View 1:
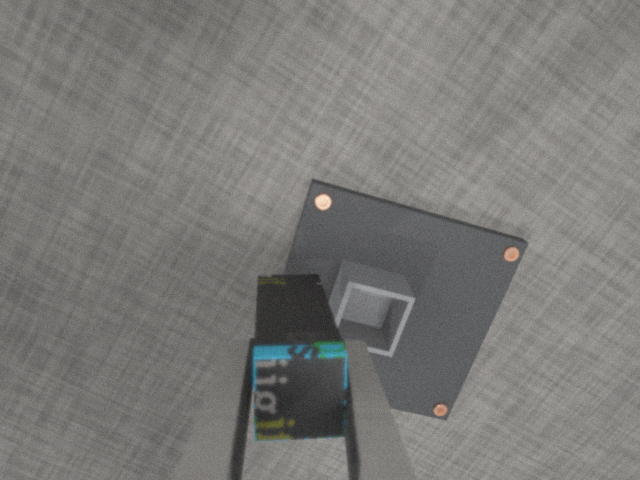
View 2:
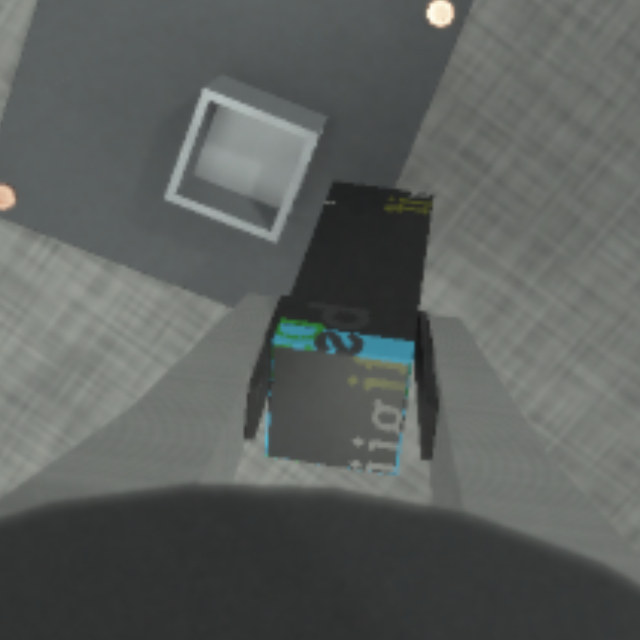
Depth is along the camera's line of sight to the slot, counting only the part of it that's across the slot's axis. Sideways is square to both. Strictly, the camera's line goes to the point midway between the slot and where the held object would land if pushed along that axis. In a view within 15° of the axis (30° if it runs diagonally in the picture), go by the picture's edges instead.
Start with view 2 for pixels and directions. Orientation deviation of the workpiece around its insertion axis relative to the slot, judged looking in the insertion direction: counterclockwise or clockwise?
counterclockwise

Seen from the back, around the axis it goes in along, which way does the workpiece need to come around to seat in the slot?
Clockwise

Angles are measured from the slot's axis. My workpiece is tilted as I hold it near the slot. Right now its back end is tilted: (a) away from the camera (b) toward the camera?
a

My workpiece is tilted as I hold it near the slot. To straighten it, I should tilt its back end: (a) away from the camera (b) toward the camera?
b

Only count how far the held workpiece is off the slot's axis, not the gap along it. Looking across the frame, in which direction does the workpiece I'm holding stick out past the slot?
To the right.

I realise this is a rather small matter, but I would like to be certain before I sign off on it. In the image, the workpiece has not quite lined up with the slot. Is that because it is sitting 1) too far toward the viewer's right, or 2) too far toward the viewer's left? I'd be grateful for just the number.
1

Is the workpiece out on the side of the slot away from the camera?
Yes

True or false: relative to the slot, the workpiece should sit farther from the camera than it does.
False
